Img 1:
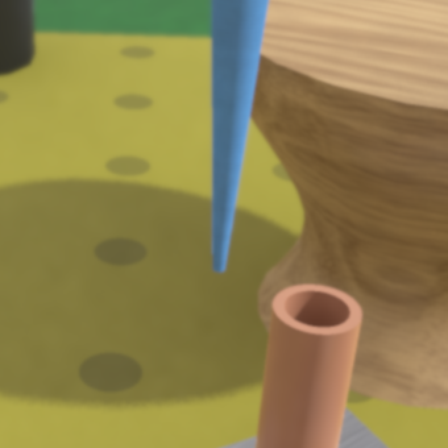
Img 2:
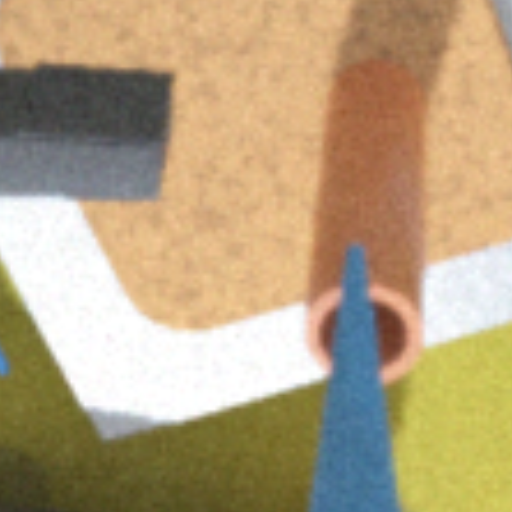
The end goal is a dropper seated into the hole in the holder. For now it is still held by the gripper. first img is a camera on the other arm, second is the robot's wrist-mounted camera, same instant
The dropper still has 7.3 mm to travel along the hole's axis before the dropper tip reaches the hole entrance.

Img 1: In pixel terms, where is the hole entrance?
(317, 308)
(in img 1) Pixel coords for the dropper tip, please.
(218, 268)
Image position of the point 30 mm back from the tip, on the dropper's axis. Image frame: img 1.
(236, 46)
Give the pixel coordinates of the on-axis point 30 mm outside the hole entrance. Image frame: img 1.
(348, 104)
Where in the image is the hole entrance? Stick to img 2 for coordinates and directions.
(363, 335)
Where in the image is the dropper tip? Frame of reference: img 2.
(355, 250)
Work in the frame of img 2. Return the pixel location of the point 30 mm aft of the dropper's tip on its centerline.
(355, 448)
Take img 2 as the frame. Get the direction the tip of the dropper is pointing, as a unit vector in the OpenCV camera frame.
[-0.02, -0.49, 0.87]
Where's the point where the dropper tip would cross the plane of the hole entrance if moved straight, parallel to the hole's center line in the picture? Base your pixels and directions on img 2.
(358, 210)
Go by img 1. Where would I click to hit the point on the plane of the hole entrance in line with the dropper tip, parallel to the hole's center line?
(214, 314)
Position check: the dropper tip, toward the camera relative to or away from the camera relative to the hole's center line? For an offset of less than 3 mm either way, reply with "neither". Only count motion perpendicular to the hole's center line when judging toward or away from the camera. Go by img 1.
toward
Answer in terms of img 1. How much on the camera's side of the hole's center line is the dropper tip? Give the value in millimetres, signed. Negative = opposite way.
+4.5
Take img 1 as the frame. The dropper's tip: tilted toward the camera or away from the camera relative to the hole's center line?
toward
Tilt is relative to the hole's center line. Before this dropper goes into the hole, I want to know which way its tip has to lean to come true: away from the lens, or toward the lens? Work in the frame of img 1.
Away from the lens
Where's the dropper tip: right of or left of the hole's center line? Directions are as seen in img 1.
left
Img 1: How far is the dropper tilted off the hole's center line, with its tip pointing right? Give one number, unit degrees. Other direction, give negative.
0
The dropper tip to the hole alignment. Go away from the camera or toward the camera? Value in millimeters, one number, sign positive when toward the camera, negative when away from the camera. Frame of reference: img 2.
-14.3
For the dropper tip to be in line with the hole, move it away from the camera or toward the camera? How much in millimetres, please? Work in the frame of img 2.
away, 14.3 mm
